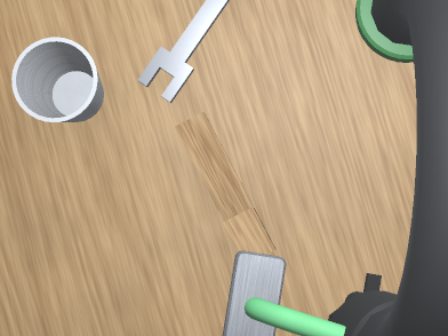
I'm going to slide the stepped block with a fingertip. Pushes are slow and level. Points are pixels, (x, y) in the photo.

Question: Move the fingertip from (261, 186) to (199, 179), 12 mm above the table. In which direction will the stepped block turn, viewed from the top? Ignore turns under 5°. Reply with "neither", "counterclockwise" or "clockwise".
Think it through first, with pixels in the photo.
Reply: In the photo, it goes mostly left.
The center of mass is at (234, 206).
The push's line passes above the center of mass.
Pushing left, above the center of mass, turns it counterclockwise.
Answer: counterclockwise
